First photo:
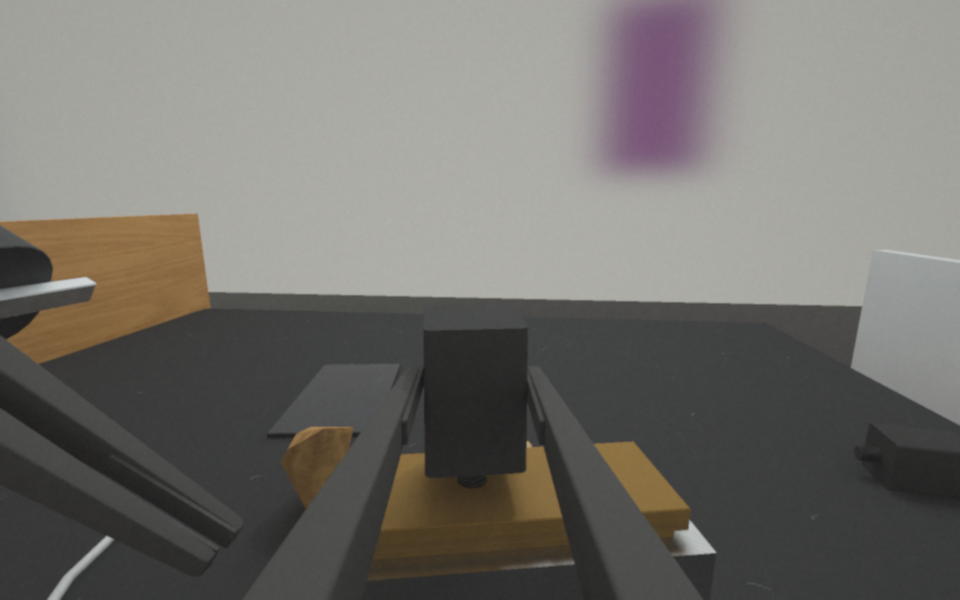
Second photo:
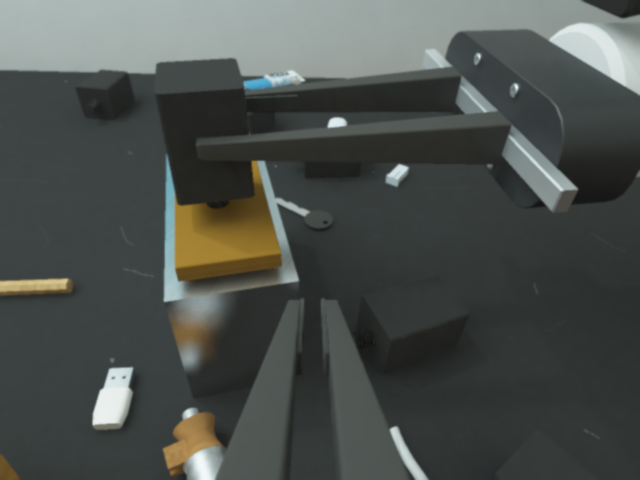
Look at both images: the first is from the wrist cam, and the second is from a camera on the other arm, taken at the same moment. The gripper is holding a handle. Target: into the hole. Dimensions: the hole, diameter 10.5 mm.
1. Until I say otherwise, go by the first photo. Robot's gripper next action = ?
It's lined up and straight, so push it straight in.
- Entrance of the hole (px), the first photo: (472, 479)
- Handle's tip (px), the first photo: (472, 478)
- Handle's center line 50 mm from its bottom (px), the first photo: (472, 342)
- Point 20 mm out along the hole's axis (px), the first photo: (471, 427)
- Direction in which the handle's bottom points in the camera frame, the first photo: [0.00, 0.98, 0.21]
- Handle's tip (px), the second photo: (217, 201)
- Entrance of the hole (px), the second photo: (217, 201)
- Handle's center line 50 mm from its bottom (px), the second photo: (201, 97)
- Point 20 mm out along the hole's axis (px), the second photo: (212, 164)
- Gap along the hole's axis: 0.2 mm
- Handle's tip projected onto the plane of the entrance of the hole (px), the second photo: (217, 201)
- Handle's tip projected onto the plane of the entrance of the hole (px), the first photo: (472, 479)
